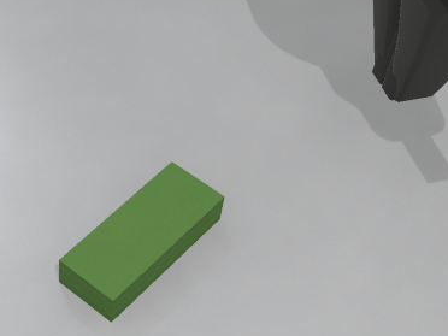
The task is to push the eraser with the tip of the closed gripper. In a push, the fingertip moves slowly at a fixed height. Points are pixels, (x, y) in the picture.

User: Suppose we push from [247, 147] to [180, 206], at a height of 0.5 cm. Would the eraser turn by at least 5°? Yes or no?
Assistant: No
